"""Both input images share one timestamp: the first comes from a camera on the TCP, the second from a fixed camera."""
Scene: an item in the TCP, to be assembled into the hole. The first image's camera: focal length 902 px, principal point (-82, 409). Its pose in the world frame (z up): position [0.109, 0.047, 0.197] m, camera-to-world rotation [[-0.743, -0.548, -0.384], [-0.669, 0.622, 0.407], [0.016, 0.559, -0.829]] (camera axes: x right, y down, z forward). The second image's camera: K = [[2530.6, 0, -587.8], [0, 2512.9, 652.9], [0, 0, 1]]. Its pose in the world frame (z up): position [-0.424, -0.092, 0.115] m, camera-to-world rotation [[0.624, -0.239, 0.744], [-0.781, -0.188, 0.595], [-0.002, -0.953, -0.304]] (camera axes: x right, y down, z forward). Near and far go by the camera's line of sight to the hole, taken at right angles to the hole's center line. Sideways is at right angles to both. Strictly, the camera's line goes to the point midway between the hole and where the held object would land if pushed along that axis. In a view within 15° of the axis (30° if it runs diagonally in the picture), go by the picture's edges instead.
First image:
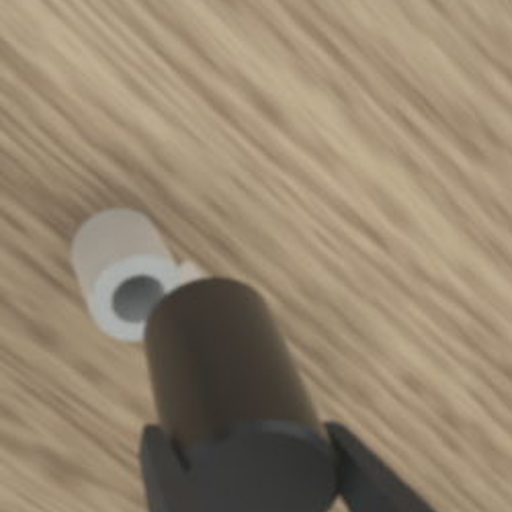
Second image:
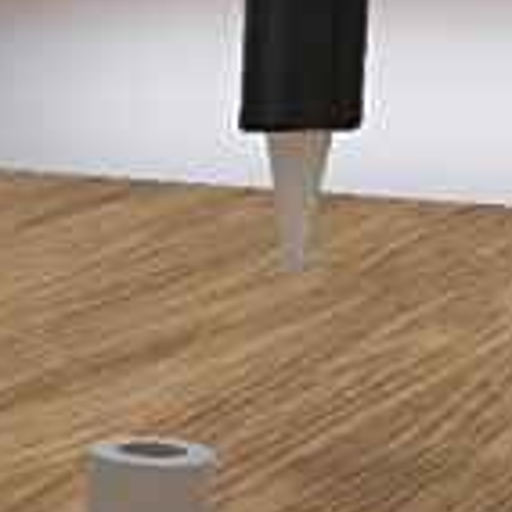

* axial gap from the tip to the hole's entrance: 32 mm
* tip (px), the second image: (292, 273)
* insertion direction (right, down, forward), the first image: [-0.02, -0.56, 0.83]
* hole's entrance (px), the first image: (138, 299)
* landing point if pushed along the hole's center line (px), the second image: (274, 446)
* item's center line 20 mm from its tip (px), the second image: (298, 158)
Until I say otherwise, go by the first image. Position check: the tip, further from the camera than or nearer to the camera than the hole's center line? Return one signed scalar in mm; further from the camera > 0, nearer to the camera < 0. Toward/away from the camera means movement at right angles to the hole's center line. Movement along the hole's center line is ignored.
-20
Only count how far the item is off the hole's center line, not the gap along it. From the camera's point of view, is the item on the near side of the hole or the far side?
The near side.
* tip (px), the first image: (186, 267)
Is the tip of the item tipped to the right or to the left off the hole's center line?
right
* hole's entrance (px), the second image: (152, 450)
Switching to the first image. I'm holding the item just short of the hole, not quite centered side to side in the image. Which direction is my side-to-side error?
Rightward.
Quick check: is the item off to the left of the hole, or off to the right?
It's off to the right.
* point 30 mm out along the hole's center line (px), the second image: (166, 284)
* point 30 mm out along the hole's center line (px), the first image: (170, 367)
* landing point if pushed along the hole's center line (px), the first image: (148, 204)
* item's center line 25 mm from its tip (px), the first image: (207, 332)
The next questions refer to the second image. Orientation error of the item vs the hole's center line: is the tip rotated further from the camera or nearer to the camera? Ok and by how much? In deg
7° nearer
